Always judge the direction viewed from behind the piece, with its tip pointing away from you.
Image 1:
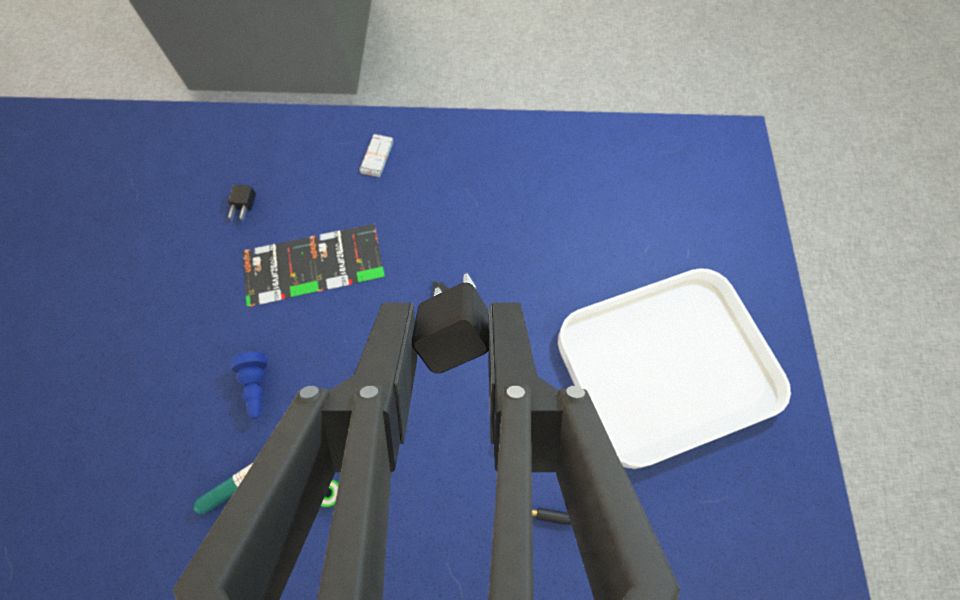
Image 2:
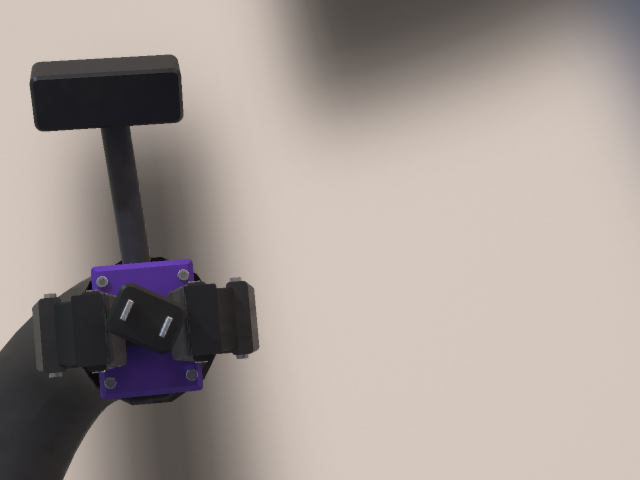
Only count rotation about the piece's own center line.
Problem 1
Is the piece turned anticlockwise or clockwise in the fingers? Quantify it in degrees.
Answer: 29 deg anticlockwise
